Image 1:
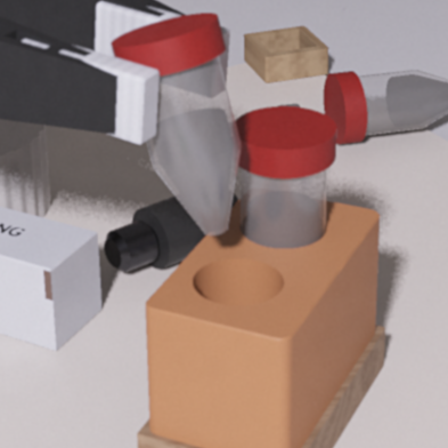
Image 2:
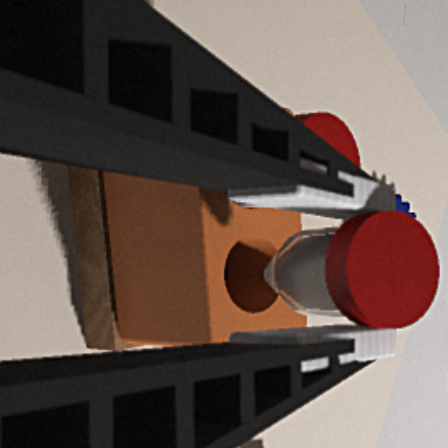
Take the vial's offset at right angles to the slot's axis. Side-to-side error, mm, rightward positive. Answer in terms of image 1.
-5.0 mm

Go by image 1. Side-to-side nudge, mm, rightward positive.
5.0 mm

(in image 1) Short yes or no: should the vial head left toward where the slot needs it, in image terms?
No

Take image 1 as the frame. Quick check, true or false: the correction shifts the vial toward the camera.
True

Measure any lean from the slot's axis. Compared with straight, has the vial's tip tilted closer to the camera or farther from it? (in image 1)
Closer to the camera.

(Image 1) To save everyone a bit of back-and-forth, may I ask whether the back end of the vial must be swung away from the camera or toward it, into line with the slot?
Toward

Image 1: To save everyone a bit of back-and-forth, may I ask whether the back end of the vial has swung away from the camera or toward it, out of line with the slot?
Away

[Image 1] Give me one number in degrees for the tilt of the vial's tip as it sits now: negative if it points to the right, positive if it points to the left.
-13°

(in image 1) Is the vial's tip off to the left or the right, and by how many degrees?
The right, 13°

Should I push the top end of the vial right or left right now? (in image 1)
Right
